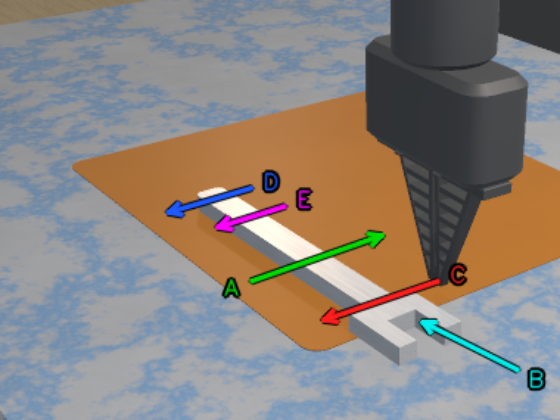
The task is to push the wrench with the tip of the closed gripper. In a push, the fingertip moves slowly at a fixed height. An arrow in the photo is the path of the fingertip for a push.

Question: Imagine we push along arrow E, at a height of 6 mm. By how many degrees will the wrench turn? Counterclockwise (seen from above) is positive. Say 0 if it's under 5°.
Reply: 13

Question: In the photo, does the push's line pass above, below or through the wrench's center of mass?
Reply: Above it

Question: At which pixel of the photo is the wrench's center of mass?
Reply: (316, 268)

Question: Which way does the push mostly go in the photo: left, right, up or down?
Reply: left
